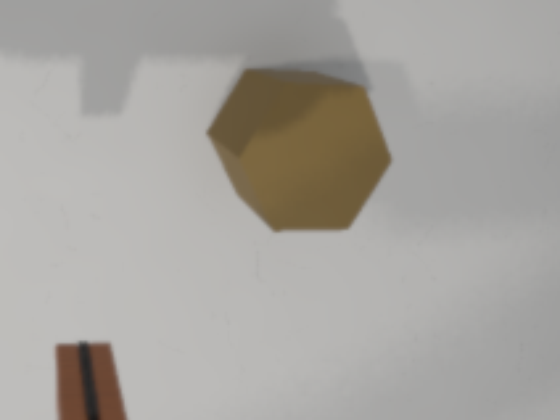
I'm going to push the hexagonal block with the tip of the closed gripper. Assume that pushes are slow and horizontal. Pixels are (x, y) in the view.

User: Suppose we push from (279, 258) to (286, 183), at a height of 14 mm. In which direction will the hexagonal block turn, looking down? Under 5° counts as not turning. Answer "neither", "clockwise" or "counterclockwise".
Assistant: neither
